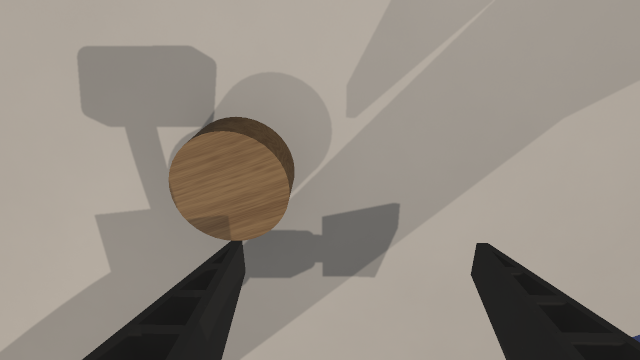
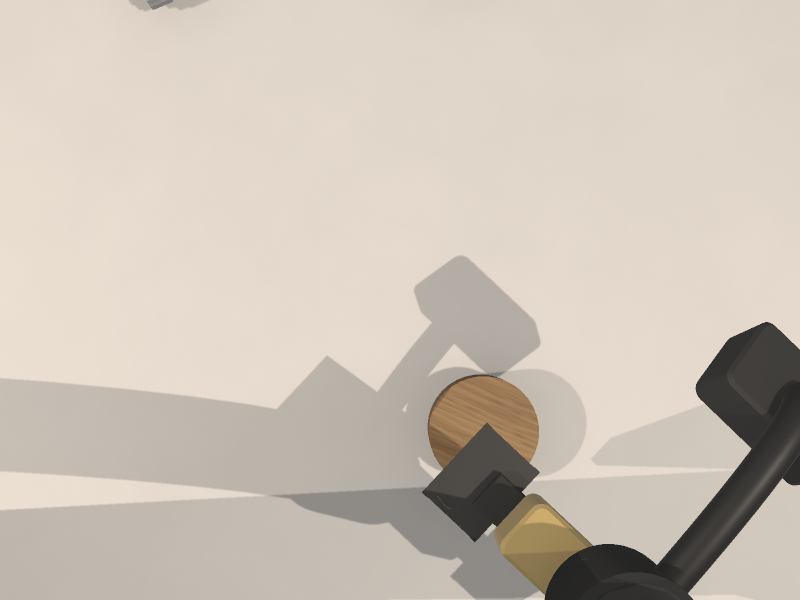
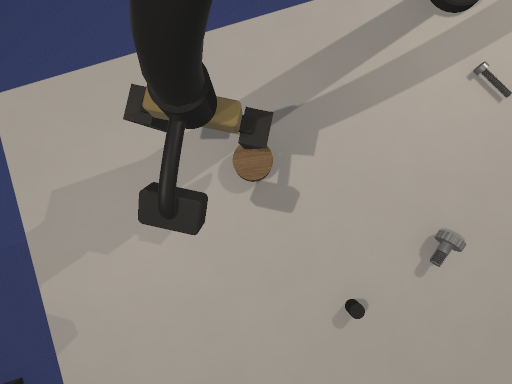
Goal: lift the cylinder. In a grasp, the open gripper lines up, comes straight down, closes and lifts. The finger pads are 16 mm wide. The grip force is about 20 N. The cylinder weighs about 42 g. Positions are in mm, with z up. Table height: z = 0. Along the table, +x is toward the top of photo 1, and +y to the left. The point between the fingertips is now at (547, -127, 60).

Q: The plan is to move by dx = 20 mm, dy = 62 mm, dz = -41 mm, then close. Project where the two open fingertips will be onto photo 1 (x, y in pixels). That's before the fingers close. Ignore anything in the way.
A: (136, 172) and (324, 173)

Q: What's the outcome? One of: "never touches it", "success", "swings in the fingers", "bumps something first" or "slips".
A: success
